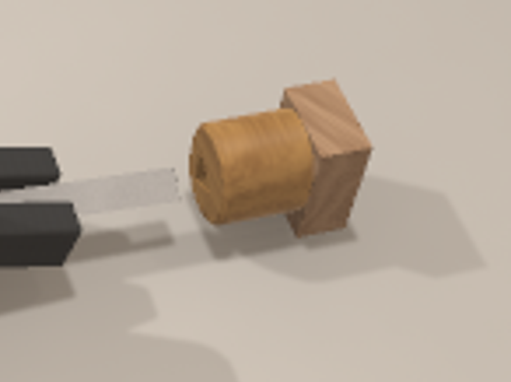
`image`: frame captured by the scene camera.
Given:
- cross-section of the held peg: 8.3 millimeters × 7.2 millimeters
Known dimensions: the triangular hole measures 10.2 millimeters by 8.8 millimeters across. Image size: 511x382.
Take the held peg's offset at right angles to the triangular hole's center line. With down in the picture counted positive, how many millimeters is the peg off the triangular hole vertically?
1 mm
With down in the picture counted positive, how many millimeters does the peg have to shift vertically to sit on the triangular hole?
-1 mm
